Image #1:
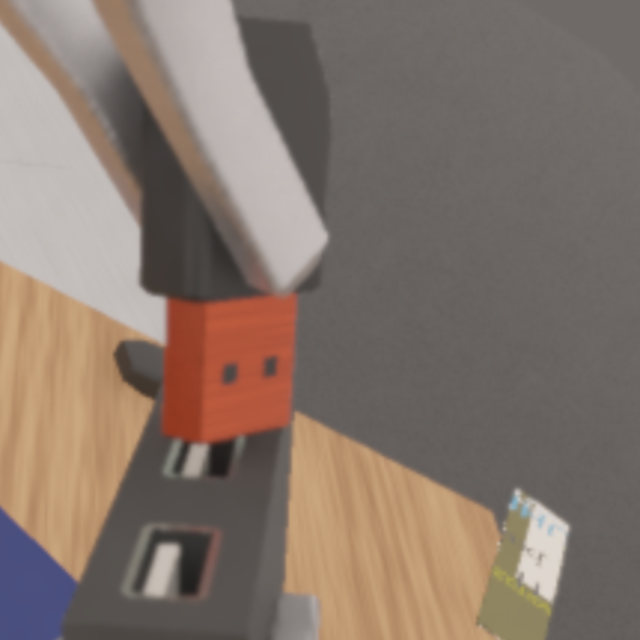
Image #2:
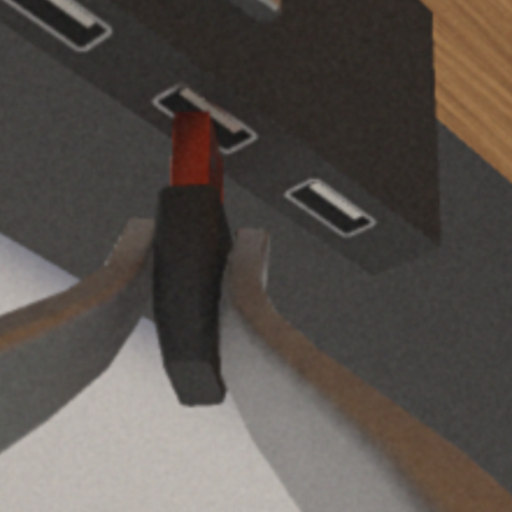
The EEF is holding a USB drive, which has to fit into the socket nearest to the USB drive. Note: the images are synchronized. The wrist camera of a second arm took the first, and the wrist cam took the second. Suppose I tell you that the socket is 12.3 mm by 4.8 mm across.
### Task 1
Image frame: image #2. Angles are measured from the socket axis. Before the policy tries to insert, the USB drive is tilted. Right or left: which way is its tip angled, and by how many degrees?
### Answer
Left, 4 degrees

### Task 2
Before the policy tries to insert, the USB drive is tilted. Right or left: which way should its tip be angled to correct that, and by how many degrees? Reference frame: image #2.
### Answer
Right, 4 degrees

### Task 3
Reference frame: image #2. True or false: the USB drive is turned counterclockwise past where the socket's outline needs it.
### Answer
False

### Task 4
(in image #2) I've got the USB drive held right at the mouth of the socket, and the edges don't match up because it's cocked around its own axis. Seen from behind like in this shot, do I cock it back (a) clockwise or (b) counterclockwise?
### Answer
b

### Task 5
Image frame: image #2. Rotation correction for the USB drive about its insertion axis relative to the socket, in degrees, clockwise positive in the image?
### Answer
-36

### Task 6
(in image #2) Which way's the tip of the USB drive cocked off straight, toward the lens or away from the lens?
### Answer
Toward

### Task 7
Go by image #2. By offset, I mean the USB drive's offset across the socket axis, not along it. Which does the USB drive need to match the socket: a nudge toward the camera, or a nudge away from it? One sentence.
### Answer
It needs a nudge toward the camera.

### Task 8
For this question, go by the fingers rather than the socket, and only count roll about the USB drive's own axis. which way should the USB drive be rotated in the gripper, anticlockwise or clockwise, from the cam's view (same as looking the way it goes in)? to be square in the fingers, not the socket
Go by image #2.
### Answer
clockwise

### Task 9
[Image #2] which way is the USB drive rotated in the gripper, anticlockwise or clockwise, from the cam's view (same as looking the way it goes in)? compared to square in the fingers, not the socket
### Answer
anticlockwise

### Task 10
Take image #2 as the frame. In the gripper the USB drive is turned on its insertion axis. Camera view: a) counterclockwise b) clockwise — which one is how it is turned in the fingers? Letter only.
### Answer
a
